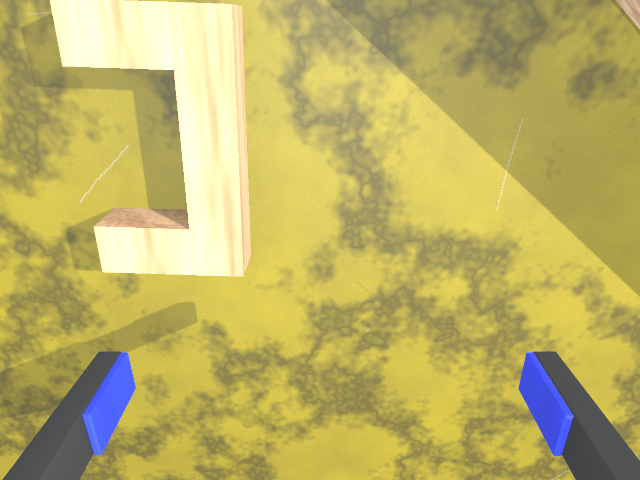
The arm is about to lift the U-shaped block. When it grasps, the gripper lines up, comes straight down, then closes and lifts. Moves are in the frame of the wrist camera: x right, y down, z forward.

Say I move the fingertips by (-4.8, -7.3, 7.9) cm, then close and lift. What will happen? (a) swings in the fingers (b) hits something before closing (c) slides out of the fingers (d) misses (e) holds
e
